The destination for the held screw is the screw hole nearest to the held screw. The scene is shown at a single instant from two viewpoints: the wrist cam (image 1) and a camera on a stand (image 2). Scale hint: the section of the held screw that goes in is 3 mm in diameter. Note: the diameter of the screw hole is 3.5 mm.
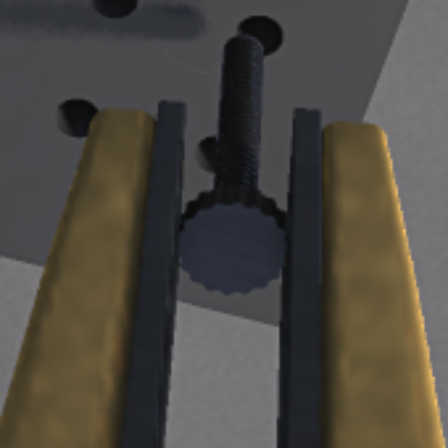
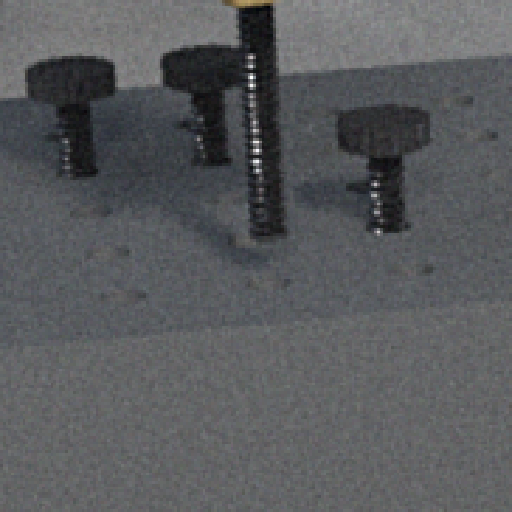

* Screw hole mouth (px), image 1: [259, 36]
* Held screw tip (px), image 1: [243, 50]
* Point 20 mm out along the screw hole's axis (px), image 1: [251, 193]
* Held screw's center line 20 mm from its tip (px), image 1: [234, 212]
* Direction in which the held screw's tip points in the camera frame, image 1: [0.08, -0.54, 0.84]
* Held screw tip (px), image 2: [268, 235]
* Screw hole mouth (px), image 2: [268, 283]
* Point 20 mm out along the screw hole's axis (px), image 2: [252, 19]
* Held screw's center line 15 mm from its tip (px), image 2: [257, 38]
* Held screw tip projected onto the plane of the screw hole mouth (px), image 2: [271, 277]
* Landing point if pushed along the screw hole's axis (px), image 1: [244, 27]

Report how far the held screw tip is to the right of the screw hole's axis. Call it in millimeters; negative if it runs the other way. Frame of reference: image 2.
0.3

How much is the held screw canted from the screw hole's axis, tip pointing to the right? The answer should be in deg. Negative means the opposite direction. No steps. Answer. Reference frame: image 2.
0

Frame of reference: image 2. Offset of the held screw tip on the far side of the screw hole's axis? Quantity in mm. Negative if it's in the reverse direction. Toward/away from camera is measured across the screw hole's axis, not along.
1.2

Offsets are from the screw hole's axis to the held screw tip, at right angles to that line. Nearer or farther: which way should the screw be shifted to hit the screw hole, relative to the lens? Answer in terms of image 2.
Nearer

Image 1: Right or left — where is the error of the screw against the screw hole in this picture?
Left

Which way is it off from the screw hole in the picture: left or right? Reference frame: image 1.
Left

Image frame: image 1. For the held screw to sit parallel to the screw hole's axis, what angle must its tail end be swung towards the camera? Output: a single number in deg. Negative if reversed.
0
